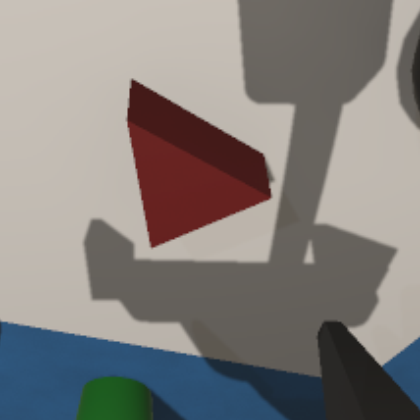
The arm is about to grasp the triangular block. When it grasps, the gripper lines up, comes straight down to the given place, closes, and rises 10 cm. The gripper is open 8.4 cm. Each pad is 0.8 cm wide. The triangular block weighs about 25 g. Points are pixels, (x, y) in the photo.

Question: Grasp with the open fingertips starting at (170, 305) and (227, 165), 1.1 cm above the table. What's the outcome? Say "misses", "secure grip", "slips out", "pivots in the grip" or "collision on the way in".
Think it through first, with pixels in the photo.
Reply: Way in: a finger hits the triangular block at (223, 179).
Answer: collision on the way in
